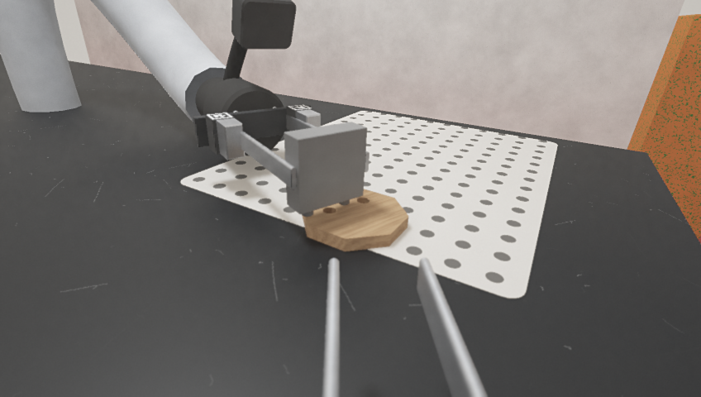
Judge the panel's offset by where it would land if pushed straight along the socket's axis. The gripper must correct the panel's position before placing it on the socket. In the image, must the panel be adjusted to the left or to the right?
To the right
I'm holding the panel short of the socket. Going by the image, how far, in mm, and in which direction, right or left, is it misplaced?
14.2 mm, left
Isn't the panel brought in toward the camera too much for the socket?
Yes
